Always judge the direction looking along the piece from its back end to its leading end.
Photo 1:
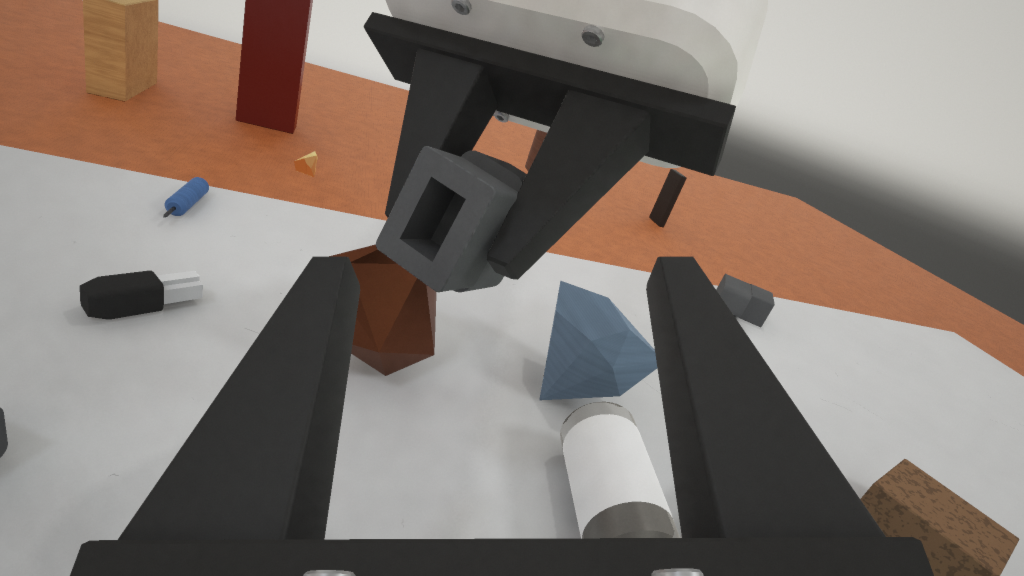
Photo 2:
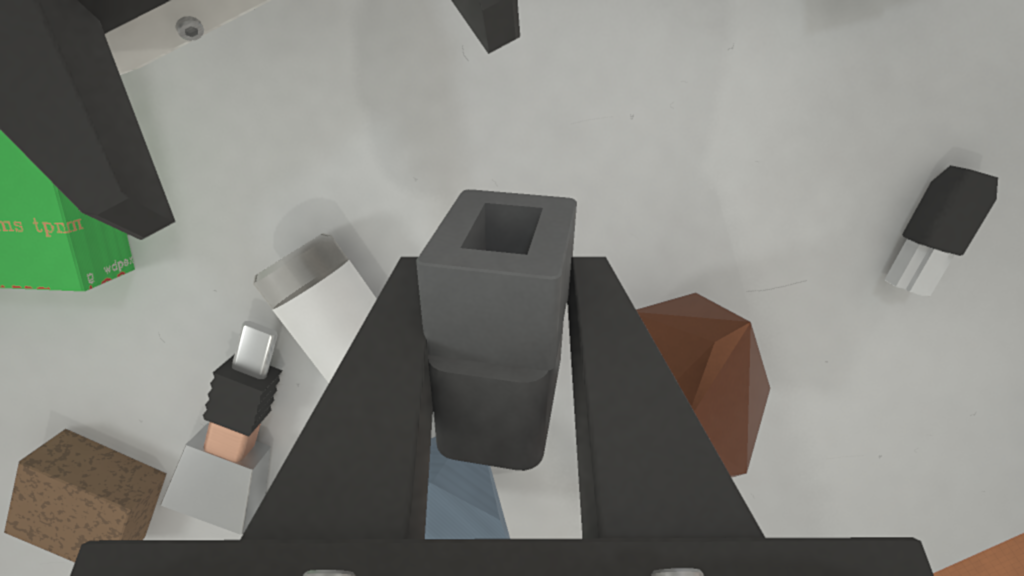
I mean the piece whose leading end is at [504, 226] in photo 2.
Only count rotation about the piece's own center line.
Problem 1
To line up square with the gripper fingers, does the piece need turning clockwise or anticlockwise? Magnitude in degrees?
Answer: clockwise, 11.6°
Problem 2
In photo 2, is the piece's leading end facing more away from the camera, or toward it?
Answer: toward
